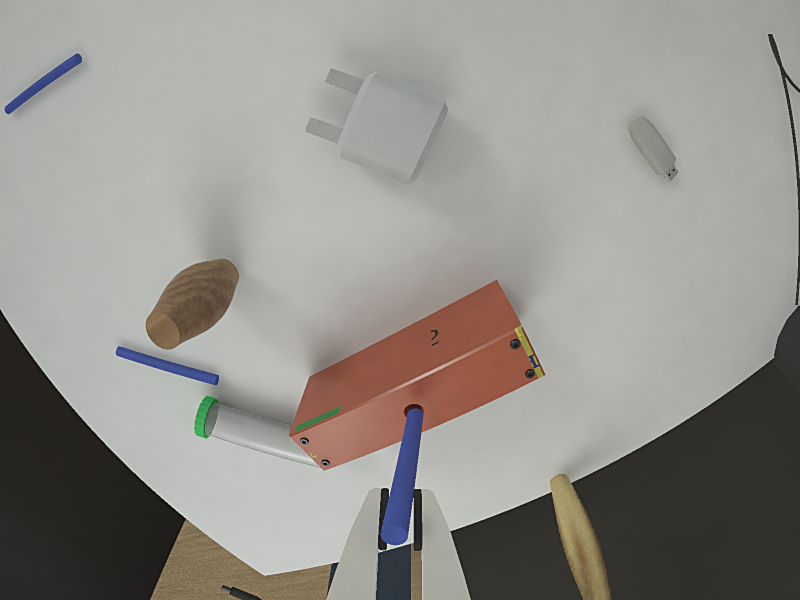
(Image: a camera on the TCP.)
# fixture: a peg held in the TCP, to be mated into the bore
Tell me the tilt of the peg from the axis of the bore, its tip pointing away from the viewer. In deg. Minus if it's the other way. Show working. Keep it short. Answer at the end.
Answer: If it were straight, the peg would be seen about 40° from end-on
It's seen about 24° from end-on
Its rear end leans 40 - 24 = 16° toward the viewer, so its tip points away from the viewer
Answer: +16
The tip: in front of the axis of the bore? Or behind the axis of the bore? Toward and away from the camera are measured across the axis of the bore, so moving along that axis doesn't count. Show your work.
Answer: Tip at (415, 416), bore at (414, 411)
Gap along the axis ≈ 7.2 mm
Pushed straight in, it lands at (415, 404)
Its miss has a component of 7.2 px toward the viewer
Scale that way ≈ 1.85 px/mm
Offset = 7.2 / 1.85 = 3.9 mm
Answer: In front
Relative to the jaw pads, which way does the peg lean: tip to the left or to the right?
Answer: Right
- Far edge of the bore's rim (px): (414, 419)
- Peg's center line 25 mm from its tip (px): (410, 445)
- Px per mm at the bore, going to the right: 2.4
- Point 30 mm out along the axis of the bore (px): (414, 464)
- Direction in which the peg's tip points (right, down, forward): [0.10, -0.13, 0.99]
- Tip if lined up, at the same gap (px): (414, 423)
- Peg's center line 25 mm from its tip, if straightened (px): (416, 461)
